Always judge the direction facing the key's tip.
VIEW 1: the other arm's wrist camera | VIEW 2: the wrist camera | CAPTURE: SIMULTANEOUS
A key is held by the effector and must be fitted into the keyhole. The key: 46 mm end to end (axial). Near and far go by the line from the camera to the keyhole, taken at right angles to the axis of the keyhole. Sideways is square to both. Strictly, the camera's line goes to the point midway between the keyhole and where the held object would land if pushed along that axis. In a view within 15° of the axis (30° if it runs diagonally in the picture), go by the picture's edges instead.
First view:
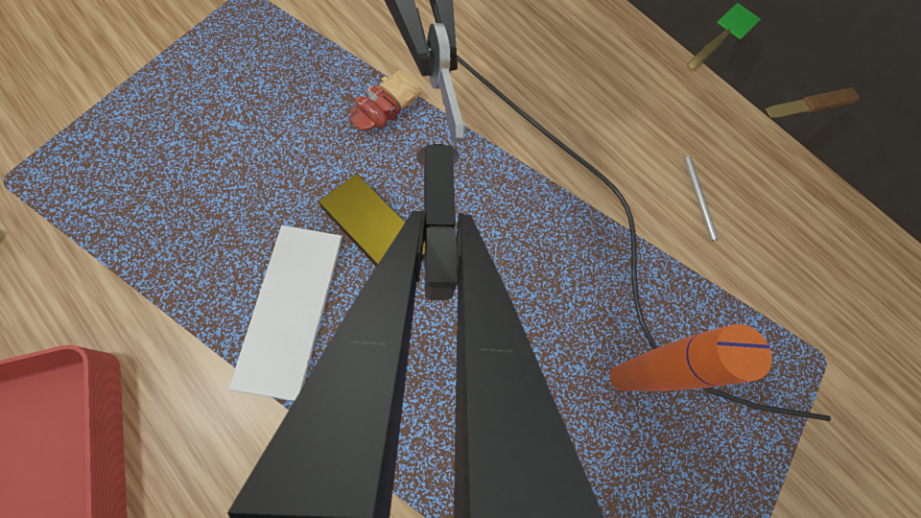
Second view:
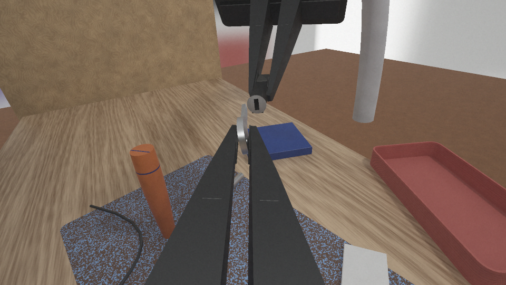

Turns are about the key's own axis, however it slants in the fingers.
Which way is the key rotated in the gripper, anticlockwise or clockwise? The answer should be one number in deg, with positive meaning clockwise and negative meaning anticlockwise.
14
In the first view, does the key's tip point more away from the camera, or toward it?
toward
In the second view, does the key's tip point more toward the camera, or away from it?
away
